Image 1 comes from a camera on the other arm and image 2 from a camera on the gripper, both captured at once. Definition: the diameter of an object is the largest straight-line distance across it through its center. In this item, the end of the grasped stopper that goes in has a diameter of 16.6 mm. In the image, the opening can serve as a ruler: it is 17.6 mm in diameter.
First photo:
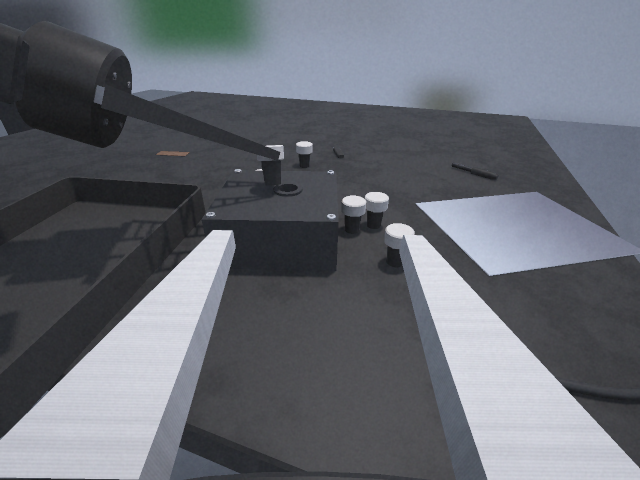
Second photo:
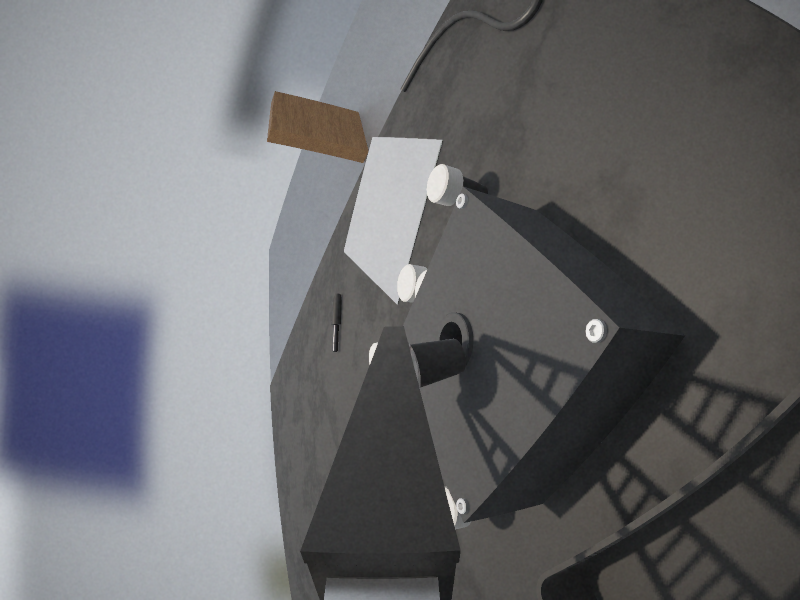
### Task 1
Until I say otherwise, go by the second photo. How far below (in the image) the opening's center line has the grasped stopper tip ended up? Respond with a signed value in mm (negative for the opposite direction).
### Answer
5.4
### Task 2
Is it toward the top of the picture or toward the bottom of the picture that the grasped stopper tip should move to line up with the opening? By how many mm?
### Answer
up, 5.4 mm
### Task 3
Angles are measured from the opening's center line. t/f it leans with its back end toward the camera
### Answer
false
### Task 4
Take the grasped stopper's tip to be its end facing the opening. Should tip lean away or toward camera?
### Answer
away
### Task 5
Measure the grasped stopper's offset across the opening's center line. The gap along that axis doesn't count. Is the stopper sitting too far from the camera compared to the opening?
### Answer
No
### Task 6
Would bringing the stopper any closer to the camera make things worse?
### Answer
Yes
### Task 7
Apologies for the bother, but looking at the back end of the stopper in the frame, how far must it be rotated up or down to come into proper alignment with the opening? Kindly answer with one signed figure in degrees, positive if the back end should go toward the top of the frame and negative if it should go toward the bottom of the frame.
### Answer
+15°
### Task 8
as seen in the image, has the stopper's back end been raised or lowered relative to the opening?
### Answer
it's been lowered.
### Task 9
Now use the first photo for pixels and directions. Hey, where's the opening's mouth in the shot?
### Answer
(288, 187)
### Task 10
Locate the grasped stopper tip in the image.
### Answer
(273, 184)
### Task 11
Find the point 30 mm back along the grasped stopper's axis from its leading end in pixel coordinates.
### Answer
(269, 149)
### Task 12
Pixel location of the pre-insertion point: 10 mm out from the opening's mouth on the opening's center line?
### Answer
(287, 177)
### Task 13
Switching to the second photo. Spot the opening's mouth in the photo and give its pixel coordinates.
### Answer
(450, 342)
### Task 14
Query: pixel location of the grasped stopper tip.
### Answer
(456, 356)
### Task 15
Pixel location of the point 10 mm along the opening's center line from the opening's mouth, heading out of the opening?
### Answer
(430, 340)
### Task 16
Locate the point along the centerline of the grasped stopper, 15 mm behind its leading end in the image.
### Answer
(422, 364)
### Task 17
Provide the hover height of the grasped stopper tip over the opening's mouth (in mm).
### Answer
4.3 mm
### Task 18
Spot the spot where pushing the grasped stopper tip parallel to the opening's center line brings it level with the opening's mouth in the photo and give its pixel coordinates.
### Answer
(465, 356)
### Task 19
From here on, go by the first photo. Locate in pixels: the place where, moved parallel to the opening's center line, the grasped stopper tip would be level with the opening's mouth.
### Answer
(273, 188)
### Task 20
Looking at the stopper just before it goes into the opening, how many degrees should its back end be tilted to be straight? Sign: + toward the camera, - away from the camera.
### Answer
+17°
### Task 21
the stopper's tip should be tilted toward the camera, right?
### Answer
no
